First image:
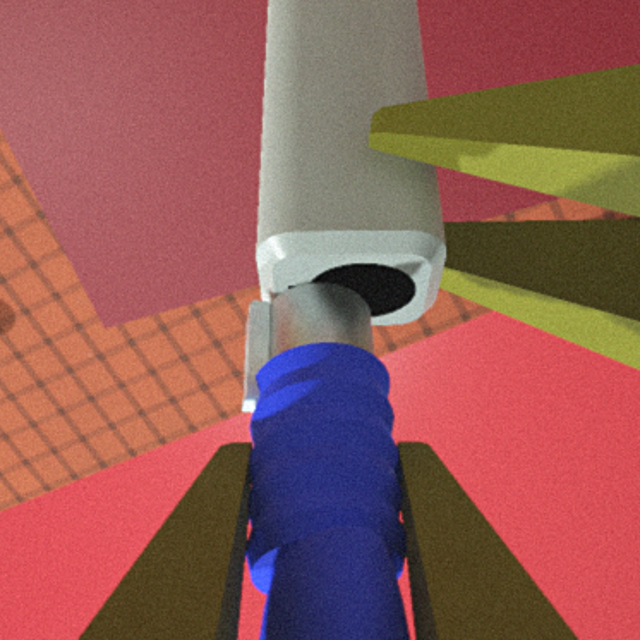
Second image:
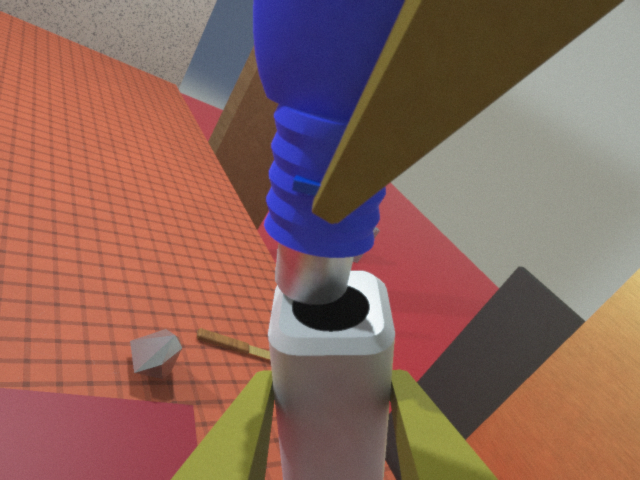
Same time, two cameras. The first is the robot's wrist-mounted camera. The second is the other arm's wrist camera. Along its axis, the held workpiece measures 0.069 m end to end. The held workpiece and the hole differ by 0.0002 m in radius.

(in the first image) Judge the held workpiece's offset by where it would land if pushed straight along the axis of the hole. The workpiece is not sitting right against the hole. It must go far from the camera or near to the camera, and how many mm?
Near to the camera, by 4.2 mm.

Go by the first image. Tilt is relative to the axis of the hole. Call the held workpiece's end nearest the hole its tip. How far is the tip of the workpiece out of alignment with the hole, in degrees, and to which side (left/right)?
1.6 degrees, left

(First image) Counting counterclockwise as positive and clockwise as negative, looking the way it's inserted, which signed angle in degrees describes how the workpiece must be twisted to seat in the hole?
12.0°

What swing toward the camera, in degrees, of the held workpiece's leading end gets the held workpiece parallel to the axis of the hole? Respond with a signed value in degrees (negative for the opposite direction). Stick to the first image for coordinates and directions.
9.4

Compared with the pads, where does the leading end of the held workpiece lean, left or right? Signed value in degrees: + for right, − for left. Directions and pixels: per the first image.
-1.4
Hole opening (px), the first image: [361, 292]
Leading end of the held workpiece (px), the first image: [317, 315]
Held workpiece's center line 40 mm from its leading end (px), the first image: [327, 584]
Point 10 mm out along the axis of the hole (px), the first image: [363, 353]
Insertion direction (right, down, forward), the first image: [0.00, -0.82, 0.57]
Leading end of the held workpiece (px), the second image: [310, 282]
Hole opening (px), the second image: [330, 305]
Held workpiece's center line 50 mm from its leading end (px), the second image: [350, 41]
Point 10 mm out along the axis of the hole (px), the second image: [330, 265]
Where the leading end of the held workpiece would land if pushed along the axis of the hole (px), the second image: [311, 287]
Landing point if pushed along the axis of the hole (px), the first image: [317, 306]

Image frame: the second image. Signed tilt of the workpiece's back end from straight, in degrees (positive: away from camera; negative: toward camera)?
-1.7°

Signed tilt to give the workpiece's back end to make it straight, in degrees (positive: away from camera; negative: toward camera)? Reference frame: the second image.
+1.7°
